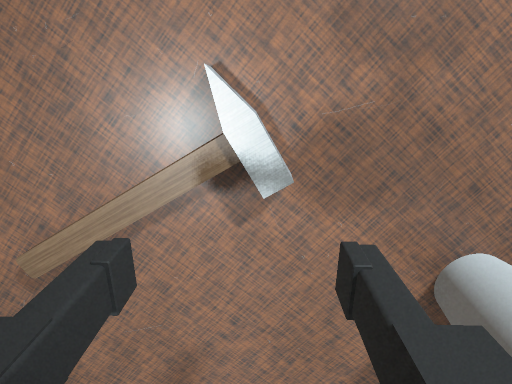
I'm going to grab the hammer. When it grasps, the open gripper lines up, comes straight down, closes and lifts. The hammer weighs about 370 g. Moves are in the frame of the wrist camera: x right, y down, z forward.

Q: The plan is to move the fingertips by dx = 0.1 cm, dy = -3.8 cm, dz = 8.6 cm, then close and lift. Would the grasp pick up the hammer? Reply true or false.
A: false

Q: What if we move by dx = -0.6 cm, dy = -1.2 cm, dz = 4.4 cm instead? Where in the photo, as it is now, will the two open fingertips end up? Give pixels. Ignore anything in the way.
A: [155, 224] and [305, 226]

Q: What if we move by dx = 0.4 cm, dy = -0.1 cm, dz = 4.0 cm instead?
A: [171, 244] and [324, 246]

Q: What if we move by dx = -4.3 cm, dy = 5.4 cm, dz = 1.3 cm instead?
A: [55, 371] and [238, 375]

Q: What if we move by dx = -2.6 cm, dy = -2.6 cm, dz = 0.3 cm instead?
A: [76, 202] and [274, 205]

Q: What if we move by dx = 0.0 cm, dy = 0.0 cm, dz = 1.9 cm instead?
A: [149, 253] and [326, 256]

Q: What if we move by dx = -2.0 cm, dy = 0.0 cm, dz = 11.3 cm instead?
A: [166, 229] and [273, 230]

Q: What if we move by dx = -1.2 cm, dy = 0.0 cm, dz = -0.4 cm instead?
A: [100, 265] and [310, 268]
